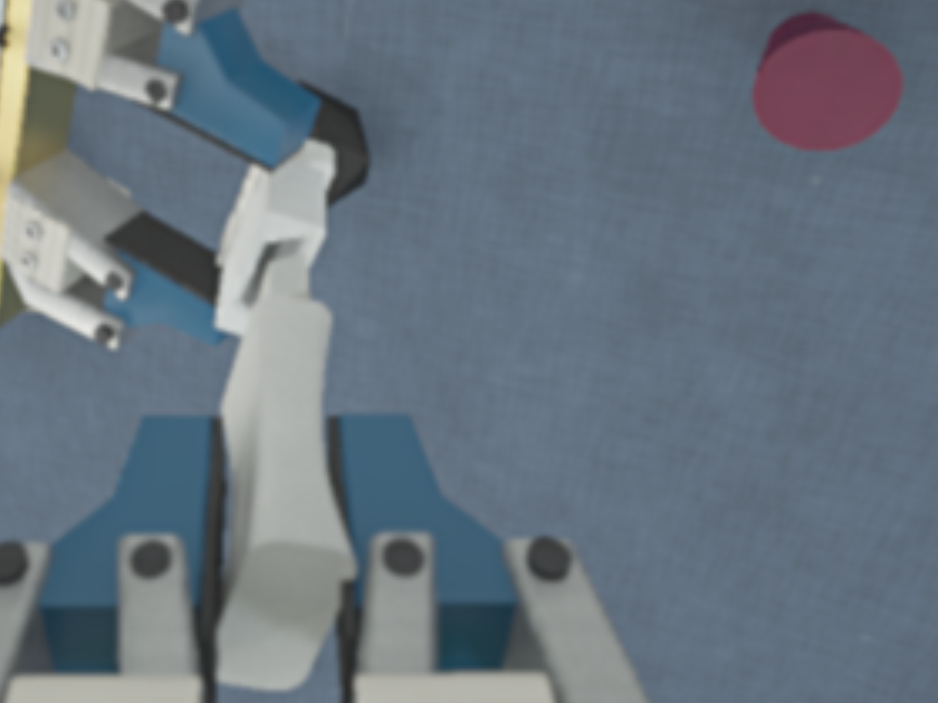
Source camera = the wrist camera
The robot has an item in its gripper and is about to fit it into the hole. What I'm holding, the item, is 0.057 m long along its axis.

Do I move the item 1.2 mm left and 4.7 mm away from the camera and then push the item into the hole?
No. Tilt the item's tail end 2.9 degrees left and 4.5 degrees away from the camera, pivoting on its leading end. Twist it 5.0 degrees clockwise, as seen from its tail end. Then make that move, and guide it straight in.
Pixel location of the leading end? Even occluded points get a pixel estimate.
(274, 297)
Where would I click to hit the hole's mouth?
(268, 280)
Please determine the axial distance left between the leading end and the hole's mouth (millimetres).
9.5 mm
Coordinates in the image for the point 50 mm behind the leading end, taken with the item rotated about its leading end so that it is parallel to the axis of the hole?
(253, 580)
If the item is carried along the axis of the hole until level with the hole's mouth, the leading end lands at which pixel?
(276, 260)
